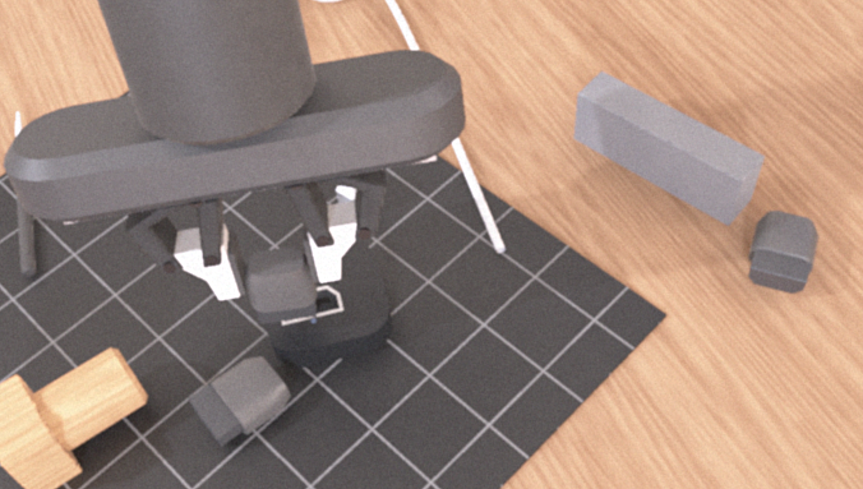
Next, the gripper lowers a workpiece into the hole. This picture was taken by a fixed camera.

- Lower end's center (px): (287, 309)
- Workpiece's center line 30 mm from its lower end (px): (276, 265)
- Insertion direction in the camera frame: [0.06, 0.57, 0.82]
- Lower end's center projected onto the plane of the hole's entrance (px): (292, 322)
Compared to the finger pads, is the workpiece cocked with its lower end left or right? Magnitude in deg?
Left, 4°
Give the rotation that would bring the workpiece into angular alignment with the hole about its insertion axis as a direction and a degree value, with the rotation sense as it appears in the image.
anticlockwise 6 deg
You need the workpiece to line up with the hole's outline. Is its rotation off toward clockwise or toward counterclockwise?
It's off toward clockwise.
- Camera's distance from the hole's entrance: 40.7 cm
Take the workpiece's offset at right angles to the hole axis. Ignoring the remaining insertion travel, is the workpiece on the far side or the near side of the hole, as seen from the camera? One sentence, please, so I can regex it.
It is on the near side.
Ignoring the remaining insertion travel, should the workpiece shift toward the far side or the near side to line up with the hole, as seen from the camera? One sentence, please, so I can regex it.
It should shift toward the far side.
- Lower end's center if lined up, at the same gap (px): (306, 290)
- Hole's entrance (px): (310, 304)
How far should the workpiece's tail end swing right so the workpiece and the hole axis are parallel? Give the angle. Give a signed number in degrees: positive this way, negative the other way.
-2
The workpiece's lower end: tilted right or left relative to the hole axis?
Left
